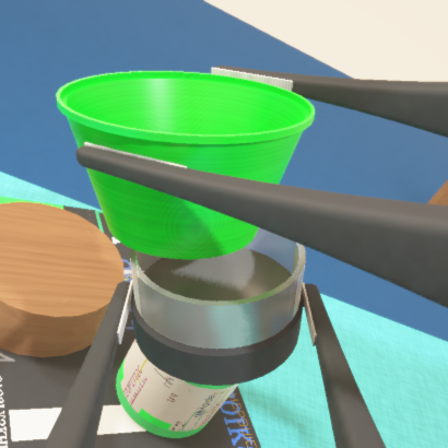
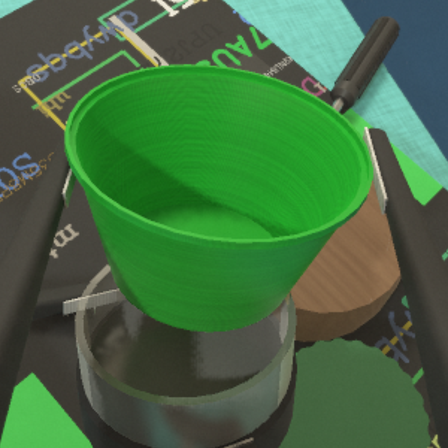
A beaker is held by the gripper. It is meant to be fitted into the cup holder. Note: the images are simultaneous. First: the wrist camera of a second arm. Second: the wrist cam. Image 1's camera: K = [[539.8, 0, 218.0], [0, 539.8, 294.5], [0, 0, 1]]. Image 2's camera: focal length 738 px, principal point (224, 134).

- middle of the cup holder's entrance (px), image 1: (217, 249)
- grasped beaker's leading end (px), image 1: (183, 223)
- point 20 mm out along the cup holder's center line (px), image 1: (218, 195)
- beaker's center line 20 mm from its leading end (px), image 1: (185, 166)
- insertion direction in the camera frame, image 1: [-0.01, 0.77, 0.63]
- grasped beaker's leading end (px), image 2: (201, 261)
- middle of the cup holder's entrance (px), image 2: (186, 311)
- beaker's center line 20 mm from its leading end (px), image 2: (210, 205)
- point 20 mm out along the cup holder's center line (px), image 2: (185, 254)
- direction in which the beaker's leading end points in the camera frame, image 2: [-0.14, 0.83, 0.54]
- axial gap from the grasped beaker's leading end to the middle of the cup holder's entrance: 4 mm
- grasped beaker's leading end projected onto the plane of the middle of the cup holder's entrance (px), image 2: (201, 272)
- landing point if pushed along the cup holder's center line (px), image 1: (183, 232)
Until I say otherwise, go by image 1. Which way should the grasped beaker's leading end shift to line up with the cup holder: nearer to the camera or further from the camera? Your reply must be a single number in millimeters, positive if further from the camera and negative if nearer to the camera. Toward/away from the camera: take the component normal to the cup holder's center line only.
-10
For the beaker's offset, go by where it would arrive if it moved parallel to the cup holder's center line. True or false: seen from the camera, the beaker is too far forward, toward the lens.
False
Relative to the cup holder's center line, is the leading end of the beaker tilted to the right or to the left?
left
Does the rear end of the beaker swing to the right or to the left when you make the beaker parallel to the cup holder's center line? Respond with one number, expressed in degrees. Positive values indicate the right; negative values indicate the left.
-3
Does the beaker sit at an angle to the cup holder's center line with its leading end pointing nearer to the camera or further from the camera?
nearer
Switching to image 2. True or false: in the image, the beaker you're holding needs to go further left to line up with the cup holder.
True
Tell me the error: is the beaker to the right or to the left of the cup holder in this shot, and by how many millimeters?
To the right, 4 millimeters
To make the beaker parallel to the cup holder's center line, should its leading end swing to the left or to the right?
right
